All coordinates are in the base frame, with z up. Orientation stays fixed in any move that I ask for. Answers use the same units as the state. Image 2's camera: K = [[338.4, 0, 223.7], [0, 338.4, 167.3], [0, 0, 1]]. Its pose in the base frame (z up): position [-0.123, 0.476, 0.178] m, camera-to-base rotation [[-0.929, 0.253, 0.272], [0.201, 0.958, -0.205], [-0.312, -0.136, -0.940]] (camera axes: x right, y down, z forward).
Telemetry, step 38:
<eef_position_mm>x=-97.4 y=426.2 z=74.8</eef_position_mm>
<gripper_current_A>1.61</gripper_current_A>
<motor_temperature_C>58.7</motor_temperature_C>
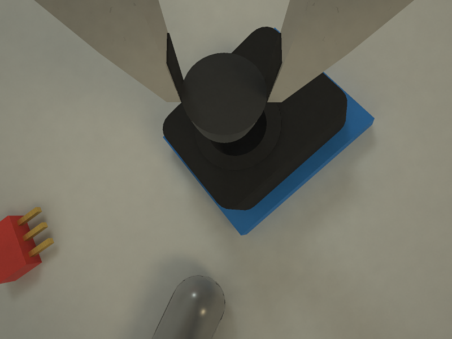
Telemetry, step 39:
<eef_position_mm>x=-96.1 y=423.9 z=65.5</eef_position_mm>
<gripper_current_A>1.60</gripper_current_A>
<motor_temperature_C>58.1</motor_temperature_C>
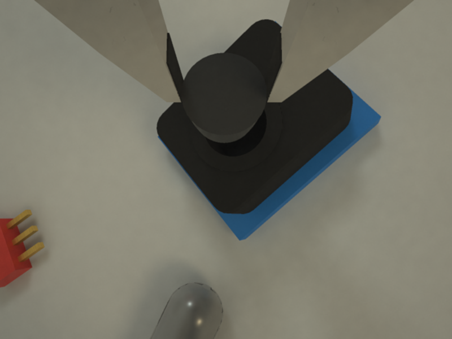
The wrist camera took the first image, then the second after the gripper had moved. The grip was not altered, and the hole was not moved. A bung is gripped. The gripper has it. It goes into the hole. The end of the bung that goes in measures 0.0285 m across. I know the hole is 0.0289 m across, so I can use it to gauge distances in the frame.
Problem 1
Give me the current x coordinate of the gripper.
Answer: -96.1

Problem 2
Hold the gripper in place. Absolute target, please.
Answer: x=-96.1 y=423.9 z=65.5

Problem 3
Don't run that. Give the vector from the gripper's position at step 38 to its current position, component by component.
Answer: x=1.3 y=-2.3 z=-9.3
